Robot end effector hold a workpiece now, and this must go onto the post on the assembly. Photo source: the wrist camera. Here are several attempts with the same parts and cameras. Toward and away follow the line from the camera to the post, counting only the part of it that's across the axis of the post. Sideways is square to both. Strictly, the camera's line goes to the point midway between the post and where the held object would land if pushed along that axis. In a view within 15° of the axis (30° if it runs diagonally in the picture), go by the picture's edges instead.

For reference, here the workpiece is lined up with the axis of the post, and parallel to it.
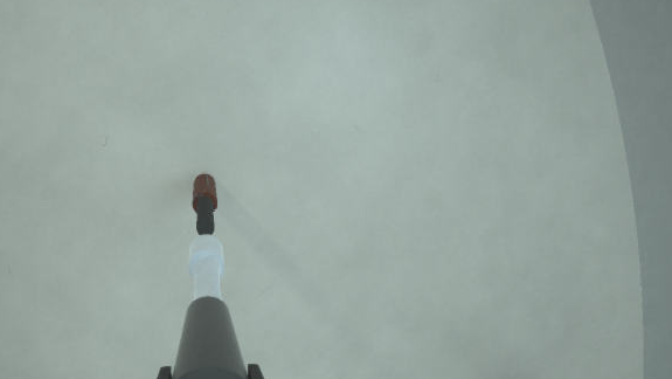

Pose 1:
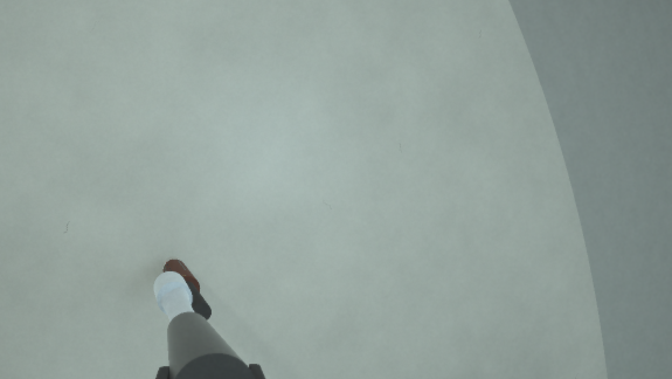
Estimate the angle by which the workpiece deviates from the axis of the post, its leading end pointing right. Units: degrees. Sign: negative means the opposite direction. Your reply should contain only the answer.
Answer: 1

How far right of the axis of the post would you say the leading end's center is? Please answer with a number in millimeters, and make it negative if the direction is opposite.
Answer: -6.1

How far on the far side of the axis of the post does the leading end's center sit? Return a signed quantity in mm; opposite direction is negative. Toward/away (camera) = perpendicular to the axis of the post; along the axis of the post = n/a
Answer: -16.7

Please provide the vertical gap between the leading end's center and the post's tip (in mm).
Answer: 1.2

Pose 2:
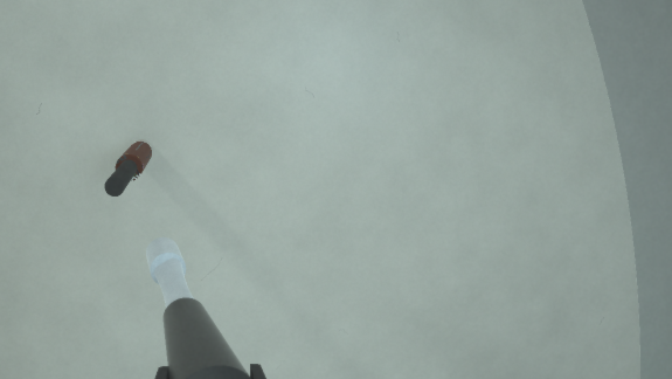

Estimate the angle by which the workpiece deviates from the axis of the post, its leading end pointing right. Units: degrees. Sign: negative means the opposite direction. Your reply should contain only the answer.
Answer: -9

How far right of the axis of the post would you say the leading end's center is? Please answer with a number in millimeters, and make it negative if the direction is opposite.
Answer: 28.6

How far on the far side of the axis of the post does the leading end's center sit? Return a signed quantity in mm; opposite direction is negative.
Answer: 14.3

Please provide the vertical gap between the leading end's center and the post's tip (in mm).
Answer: 10.3

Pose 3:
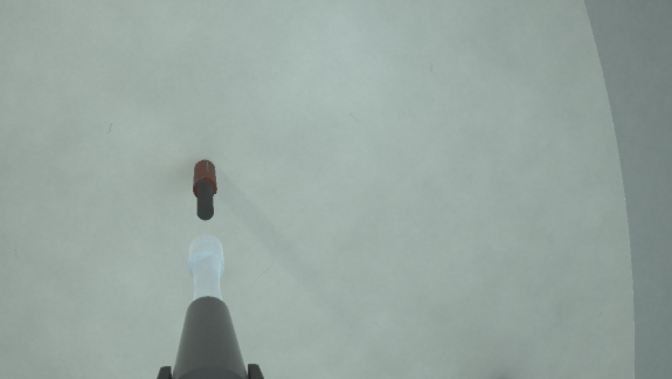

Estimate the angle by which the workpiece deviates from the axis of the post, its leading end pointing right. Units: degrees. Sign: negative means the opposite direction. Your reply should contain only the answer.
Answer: 0

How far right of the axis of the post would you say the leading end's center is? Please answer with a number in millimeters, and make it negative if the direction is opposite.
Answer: 0.1

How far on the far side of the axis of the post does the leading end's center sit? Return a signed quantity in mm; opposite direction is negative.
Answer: 2.4

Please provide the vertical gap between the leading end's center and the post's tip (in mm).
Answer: 44.6

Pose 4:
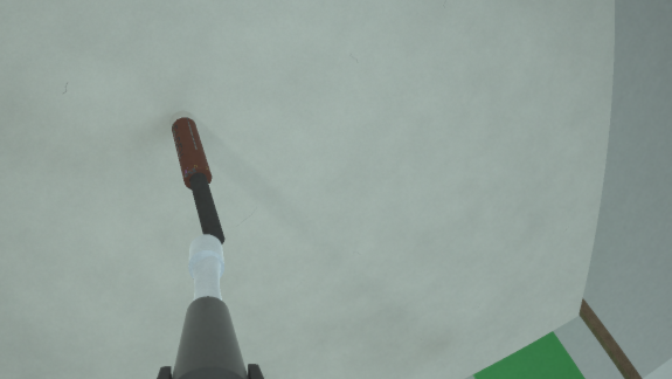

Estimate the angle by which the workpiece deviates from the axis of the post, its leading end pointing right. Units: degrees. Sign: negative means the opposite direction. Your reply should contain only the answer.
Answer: 4

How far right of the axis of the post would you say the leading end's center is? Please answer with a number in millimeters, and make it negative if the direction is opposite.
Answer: -4.5

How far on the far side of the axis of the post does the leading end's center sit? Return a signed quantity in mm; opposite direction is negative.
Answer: -1.6

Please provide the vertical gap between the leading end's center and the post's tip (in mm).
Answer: 5.9

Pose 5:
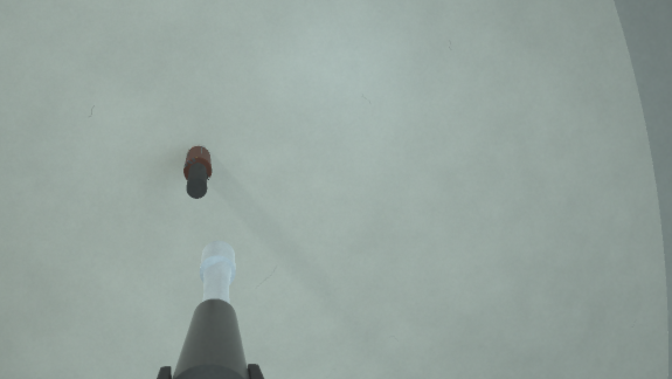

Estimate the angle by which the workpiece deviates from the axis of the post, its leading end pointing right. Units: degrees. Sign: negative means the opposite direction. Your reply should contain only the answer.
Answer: 3

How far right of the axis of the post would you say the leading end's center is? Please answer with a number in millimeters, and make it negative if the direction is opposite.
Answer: 8.3

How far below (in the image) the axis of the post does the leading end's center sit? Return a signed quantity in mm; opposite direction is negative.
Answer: 27.5

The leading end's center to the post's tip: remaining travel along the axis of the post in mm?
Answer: Can't tell exactly when looking along the axis: probably 0 to 15 mm. A look from the side would settle it.

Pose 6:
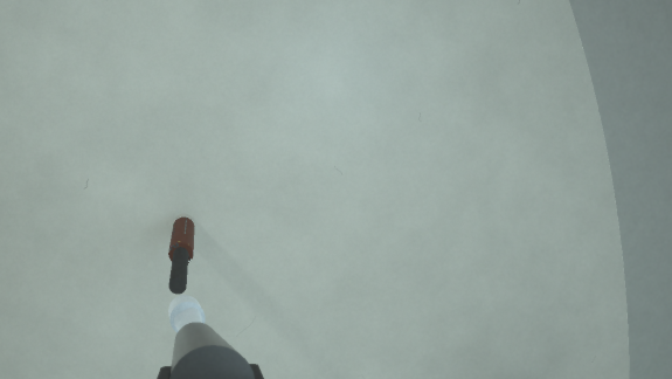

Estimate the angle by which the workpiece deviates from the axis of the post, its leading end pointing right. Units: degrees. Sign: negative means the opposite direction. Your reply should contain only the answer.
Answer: -4

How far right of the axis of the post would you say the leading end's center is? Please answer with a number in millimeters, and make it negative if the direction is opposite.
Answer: 3.9

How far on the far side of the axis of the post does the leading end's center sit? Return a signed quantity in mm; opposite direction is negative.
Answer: -2.1

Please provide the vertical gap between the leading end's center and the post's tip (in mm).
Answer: 30.0

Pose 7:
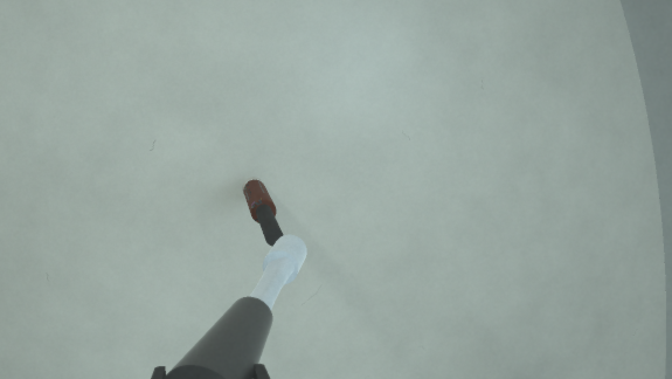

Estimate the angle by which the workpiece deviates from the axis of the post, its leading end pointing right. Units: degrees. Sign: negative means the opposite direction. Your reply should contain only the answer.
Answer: 18

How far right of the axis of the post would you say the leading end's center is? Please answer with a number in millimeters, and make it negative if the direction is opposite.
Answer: 3.9

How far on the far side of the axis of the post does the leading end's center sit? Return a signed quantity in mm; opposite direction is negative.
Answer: -2.2

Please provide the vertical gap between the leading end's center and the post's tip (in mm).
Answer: 27.9
